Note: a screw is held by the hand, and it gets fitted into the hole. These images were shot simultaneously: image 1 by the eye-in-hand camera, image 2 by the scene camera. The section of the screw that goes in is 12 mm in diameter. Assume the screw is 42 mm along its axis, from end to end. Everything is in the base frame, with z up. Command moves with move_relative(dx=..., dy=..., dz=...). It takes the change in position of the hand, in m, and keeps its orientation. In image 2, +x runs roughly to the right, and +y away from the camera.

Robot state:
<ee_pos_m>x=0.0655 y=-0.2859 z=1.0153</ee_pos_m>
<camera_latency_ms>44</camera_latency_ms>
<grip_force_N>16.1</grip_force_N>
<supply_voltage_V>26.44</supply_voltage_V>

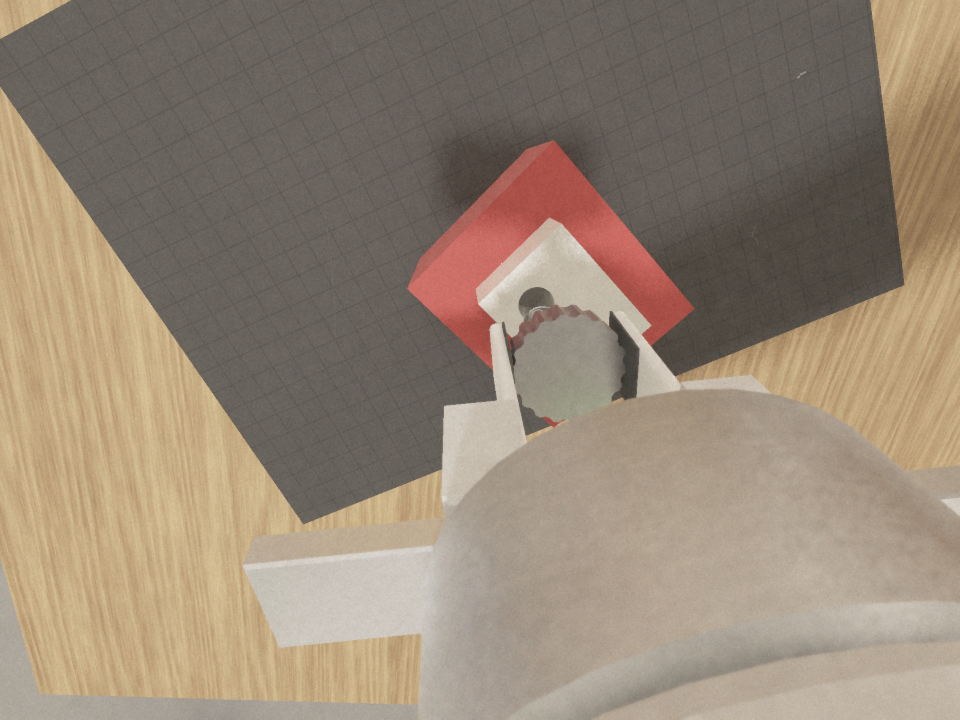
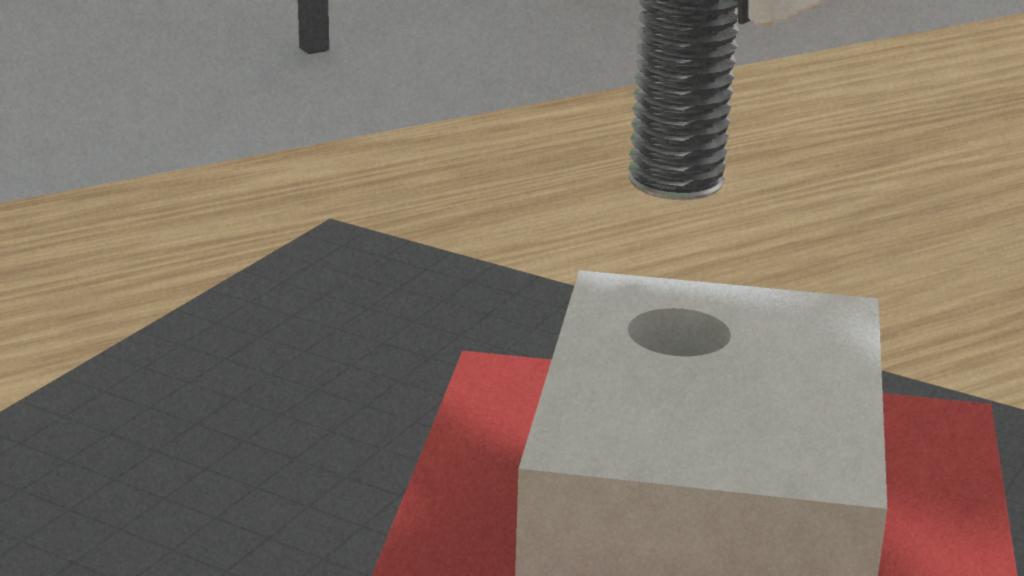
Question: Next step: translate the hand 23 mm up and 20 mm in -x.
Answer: move_relative(dx=-0.0200, dy=0.0000, dz=0.0230)
